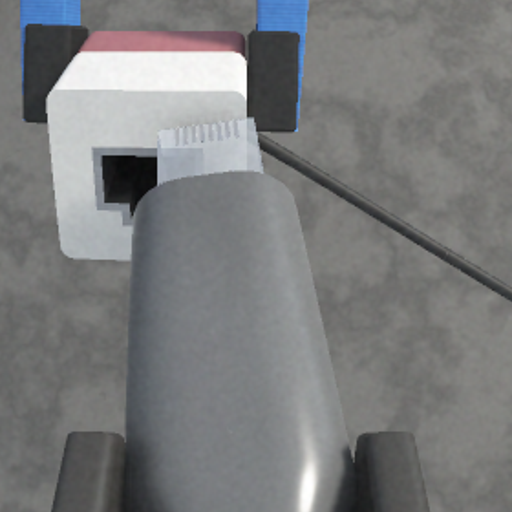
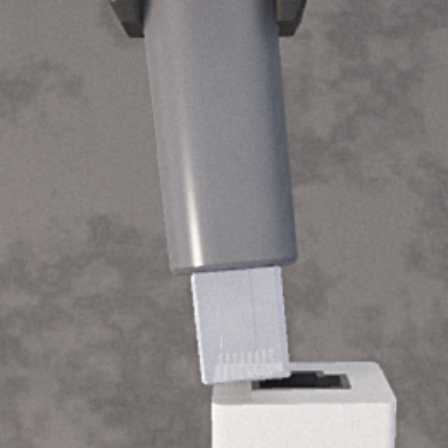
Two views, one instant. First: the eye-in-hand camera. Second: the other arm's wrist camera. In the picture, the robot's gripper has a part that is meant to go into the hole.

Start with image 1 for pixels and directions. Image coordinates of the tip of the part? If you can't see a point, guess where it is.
(209, 145)

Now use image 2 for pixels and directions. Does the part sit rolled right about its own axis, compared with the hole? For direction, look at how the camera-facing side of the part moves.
yes

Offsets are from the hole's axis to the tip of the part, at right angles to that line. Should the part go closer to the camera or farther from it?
Farther

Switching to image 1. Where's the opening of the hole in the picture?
(148, 180)

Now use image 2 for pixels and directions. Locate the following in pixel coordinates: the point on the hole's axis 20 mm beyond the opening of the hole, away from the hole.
(300, 239)

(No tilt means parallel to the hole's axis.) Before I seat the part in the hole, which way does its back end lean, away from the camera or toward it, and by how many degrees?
Away from the camera, by 11 degrees.

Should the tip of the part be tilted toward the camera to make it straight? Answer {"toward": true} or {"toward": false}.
{"toward": false}

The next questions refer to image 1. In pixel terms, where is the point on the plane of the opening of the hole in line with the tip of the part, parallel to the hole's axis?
(209, 139)

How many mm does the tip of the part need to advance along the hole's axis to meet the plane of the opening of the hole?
1.8 mm

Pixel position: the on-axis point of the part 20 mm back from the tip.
(218, 256)

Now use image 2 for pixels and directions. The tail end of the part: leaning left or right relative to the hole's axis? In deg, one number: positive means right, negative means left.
-5

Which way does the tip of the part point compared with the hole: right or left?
Right

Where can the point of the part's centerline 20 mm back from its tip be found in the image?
(230, 231)

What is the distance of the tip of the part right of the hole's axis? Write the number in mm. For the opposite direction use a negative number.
-7.7

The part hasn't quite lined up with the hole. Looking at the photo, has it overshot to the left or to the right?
It has overshot to the left.

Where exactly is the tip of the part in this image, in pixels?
(245, 380)

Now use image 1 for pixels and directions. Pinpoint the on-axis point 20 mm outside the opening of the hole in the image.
(128, 263)

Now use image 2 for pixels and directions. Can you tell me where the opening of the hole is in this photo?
(300, 382)

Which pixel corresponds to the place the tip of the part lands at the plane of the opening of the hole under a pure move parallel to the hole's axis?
(245, 393)

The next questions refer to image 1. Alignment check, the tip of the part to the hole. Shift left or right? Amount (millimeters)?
6.7 mm left
